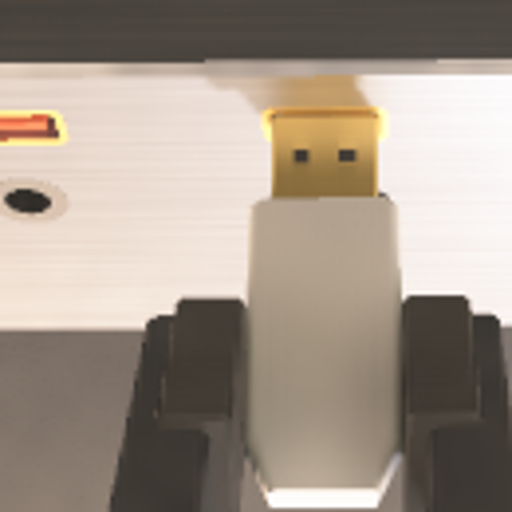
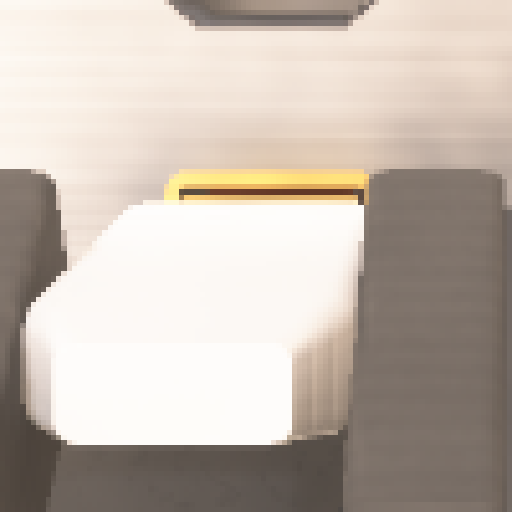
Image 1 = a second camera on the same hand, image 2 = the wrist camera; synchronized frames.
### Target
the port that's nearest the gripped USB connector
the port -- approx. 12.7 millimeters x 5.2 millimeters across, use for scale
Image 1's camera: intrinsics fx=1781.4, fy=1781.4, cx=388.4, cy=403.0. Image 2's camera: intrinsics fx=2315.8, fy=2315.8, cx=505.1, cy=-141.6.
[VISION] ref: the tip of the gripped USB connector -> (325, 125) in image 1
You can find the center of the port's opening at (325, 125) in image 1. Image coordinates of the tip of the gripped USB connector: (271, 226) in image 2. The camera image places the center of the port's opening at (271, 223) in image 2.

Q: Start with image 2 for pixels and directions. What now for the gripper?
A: It's lined up and straight, so guide it straight in.
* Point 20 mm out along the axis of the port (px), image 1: (325, 275)
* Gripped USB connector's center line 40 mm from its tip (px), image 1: (323, 439)
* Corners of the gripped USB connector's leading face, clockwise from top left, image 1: (272, 114), (377, 113), (377, 135), (274, 136)
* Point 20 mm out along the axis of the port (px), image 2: (237, 279)
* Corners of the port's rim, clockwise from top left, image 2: (179, 185), (363, 185), (363, 260), (179, 260)
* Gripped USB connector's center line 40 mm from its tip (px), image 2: (192, 360)
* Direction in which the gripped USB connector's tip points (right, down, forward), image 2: [0.00, -0.01, 1.00]
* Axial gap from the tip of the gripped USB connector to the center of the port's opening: 0.2 mm
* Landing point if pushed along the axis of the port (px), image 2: (271, 226)
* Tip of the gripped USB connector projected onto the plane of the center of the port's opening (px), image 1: (325, 123)
